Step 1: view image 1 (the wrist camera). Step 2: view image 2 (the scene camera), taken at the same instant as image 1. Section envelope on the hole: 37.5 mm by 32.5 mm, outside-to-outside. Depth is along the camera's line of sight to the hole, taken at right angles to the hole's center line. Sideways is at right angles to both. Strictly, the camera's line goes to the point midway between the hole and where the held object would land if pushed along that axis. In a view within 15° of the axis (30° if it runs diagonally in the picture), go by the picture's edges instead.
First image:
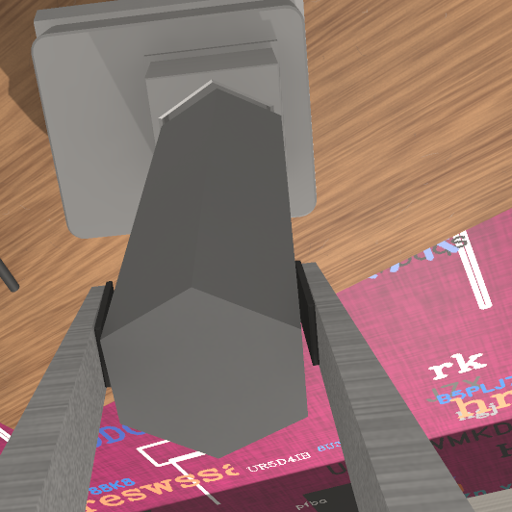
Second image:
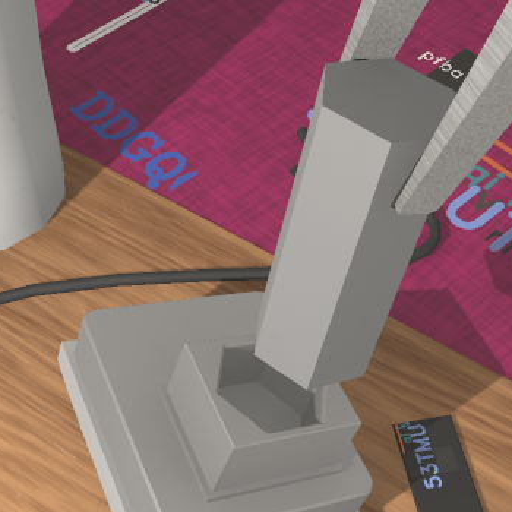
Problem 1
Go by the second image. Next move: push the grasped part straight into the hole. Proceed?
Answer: Not yet. Tilt the grasped part's tail end 7° to the right, pivoting on its tip. Shift the grasped part 4 mm to the left and 2 mm toward the viewer. Then slide it straight in.

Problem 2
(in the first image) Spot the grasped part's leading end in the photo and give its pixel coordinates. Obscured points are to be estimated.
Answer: [224, 151]

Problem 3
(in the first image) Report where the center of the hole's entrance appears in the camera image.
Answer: [219, 143]

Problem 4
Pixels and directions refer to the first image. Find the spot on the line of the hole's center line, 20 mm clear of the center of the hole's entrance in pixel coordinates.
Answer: [219, 167]

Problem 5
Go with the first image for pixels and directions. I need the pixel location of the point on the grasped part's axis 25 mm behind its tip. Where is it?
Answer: [220, 197]

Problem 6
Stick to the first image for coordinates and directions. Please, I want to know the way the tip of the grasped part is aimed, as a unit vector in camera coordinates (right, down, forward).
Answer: [0.07, -0.45, 0.89]

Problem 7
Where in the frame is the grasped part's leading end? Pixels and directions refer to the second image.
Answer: [310, 342]

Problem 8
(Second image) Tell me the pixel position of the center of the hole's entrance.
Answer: [273, 382]

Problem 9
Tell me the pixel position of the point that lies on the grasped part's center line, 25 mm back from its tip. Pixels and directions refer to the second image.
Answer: [330, 281]

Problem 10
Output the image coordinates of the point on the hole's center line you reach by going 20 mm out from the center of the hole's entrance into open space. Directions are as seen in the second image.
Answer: [294, 340]

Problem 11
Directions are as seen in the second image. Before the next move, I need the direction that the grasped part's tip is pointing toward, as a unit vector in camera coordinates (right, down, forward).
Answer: [-0.18, 0.71, 0.69]

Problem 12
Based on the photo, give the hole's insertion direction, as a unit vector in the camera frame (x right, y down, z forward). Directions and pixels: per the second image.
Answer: [-0.29, 0.67, 0.68]

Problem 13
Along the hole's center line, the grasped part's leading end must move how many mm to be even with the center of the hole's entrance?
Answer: 20 mm

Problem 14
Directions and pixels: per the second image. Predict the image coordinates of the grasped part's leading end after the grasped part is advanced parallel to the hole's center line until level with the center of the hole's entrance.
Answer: [288, 385]

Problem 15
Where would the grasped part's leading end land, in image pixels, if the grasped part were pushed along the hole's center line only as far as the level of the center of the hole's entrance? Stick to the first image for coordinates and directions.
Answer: [223, 129]

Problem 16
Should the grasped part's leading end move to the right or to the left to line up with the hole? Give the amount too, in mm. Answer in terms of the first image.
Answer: 1 mm left

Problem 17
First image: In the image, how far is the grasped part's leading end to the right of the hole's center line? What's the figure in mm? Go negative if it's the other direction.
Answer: 1
